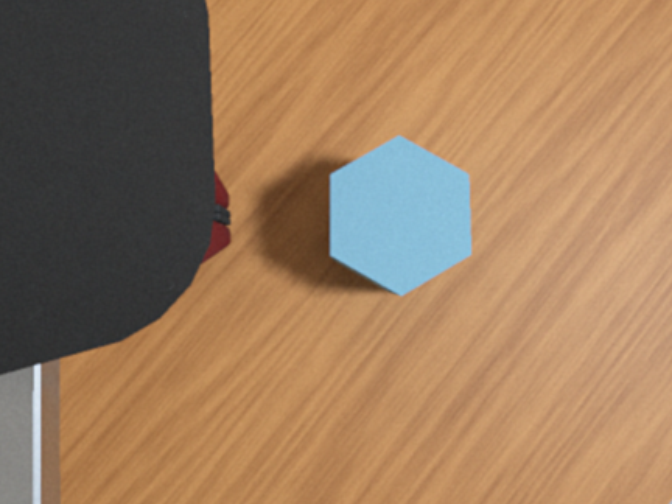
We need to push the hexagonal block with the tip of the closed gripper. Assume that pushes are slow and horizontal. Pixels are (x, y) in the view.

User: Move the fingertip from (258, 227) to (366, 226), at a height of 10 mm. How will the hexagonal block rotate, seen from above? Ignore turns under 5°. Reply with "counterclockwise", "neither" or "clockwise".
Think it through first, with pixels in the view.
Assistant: In the view, it goes mostly right.
The center of mass is at (394, 221). Projected to the push's height, it's at (391, 224).
The push's line passes through the center of mass.
Pushing right, through the center of mass, slides it with almost no turn.
Answer: neither
